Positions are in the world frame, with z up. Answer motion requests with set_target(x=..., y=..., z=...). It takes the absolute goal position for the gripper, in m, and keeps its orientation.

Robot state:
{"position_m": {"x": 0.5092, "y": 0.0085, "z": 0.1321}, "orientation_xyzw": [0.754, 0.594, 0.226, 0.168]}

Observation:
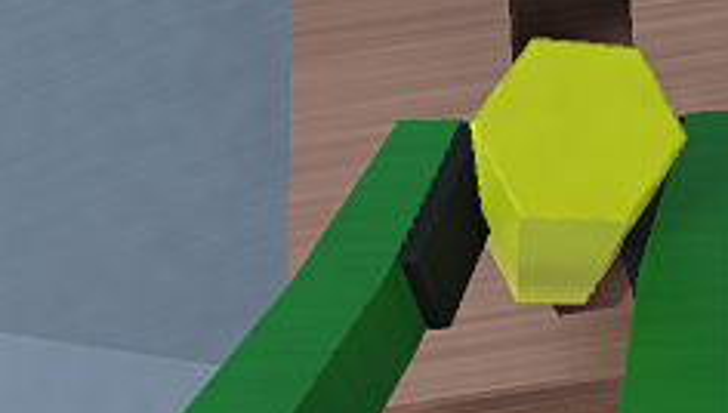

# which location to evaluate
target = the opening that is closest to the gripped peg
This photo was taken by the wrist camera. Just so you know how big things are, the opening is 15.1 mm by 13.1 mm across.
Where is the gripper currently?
{"x": 0.5092, "y": 0.0085, "z": 0.1321}
